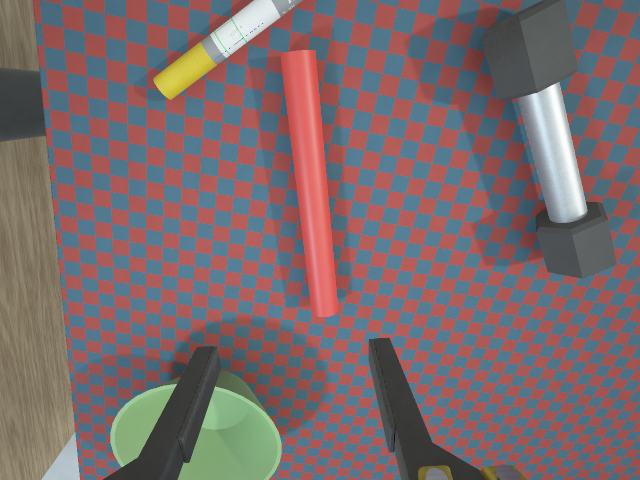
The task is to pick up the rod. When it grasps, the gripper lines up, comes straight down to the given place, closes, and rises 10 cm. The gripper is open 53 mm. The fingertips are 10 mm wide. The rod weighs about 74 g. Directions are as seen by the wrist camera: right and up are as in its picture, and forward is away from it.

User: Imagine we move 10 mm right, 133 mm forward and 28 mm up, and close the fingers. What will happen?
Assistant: The fingers miss it, and close on air.
